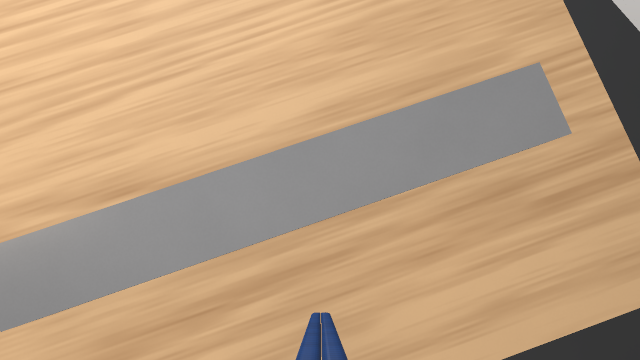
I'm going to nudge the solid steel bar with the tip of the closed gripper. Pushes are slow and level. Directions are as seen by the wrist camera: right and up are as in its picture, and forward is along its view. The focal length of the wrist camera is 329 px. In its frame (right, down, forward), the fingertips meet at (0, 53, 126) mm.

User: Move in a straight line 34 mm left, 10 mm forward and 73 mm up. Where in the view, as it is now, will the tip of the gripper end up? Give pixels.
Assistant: (238, 130)

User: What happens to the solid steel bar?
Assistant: It slides, and turns clockwise by about 25° (seen from above).
